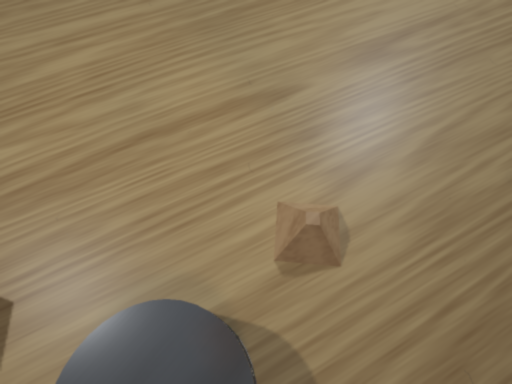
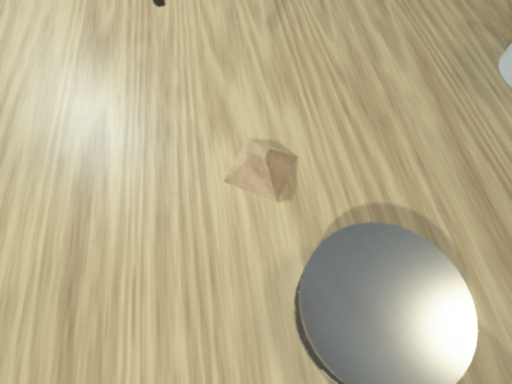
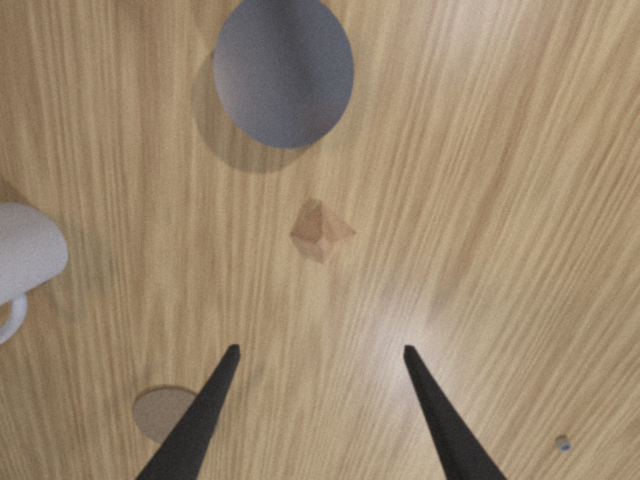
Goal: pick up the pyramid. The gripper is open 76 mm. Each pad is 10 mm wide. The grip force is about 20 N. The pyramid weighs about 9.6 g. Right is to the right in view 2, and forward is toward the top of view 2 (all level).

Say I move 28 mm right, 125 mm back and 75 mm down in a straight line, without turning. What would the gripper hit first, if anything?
Nothing
